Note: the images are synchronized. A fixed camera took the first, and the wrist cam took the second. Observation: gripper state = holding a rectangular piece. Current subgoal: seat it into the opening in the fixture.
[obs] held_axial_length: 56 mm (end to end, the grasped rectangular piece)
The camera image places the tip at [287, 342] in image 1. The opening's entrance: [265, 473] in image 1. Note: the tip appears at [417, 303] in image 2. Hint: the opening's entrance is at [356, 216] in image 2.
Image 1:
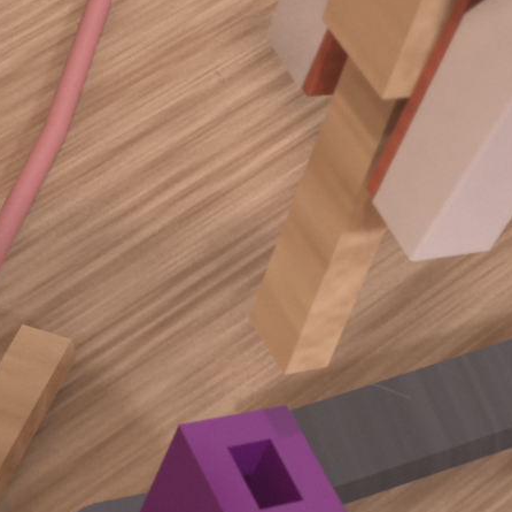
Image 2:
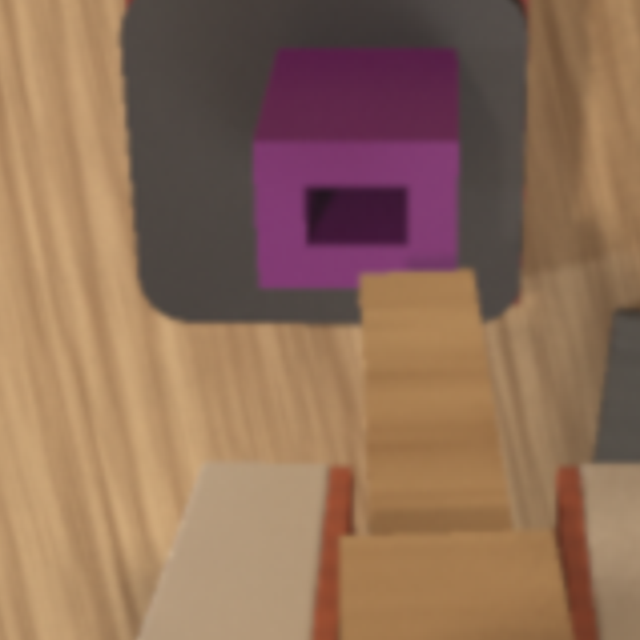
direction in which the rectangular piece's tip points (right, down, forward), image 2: [-0.06, -0.48, 0.88]
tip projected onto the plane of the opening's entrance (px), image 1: [242, 436]

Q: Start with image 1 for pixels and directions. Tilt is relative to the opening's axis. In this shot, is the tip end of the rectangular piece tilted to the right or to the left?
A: It's tilted to the right.

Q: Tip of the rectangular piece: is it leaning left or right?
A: Right.
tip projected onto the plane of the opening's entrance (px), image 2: [420, 213]

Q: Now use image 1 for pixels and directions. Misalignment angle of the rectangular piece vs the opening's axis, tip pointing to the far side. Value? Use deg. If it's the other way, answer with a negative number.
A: -2

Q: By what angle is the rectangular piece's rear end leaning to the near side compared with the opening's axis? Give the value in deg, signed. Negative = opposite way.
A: -2

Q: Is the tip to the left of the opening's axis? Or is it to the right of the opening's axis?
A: left

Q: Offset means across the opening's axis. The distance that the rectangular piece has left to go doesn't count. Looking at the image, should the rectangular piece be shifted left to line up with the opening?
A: No
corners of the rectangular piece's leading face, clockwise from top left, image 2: [360, 273], [472, 270], [472, 332], [362, 335]

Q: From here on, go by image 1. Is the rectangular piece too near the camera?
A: No

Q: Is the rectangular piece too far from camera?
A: Yes
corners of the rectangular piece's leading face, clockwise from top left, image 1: [248, 318], [291, 311], [327, 366], [284, 374]
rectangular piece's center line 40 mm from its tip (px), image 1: [406, 48]
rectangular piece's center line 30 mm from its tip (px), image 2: [438, 526]
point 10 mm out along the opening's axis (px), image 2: [350, 270]
